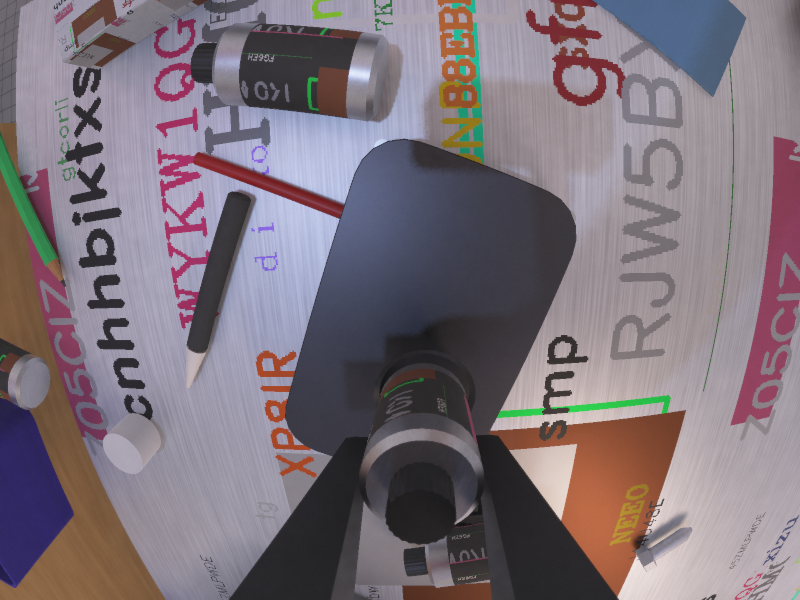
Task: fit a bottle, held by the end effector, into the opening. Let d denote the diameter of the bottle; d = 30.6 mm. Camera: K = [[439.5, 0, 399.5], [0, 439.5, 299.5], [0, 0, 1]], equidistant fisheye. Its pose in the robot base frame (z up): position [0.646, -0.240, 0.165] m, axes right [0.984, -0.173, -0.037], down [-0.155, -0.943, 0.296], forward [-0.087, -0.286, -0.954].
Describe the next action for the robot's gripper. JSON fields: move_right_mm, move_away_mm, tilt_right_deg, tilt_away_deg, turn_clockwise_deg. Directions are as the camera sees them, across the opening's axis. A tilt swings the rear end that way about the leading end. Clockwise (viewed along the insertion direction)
{"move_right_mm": 0.6, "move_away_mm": 1.0, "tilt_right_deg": 1, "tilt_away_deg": 8, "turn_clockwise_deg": 0}
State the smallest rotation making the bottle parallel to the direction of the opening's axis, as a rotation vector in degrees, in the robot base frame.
[8, 0, 0]
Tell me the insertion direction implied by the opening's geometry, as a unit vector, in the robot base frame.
[0.00, 0.00, -1.00]
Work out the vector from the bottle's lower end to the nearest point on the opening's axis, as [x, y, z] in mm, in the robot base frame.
[0.5, -1.1, 0.0]
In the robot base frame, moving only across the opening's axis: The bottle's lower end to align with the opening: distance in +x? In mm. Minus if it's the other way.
0.5
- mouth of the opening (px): (424, 396)
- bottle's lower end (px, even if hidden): (423, 402)
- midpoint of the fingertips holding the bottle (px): (422, 443)
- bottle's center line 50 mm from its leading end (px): (421, 476)
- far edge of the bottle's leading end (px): (423, 435)
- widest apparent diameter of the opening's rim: 91 px
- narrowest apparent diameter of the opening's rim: 78 px
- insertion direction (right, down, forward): [0.04, -0.30, 0.95]
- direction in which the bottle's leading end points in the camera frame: [0.06, -0.15, 0.99]
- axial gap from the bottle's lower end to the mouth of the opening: 6.1 mm
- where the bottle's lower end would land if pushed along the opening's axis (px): (423, 394)
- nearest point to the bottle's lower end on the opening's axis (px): (424, 404)
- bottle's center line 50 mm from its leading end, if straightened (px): (424, 499)
